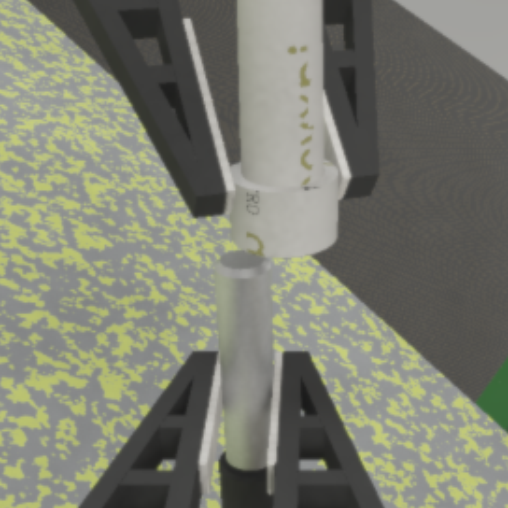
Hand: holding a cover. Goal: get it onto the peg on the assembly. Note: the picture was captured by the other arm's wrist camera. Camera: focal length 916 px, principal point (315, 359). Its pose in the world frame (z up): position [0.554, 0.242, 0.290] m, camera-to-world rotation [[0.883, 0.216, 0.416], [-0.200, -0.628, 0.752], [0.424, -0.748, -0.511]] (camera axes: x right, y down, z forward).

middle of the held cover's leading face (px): (284, 236)
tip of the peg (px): (242, 259)
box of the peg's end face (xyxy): [219, 249, 264, 269]
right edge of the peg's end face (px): (264, 258)
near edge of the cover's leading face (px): (286, 259)
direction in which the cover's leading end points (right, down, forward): [0.00, 0.85, 0.53]
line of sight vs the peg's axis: 64°
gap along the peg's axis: 2.8 mm
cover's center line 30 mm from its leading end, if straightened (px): (279, 24)
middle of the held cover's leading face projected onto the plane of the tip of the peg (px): (284, 253)
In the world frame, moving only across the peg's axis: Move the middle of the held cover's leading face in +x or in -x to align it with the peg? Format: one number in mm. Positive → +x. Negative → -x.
-6.0
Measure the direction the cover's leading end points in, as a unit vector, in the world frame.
[0.40, -0.13, -0.91]
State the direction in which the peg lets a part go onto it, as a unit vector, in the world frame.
[0.40, -0.13, -0.91]
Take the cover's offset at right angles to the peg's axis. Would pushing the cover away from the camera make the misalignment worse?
Yes
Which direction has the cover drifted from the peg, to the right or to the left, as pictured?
It has drifted to the right.
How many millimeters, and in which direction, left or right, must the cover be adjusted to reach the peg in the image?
6.3 mm, left
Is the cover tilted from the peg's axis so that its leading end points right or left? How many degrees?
0°
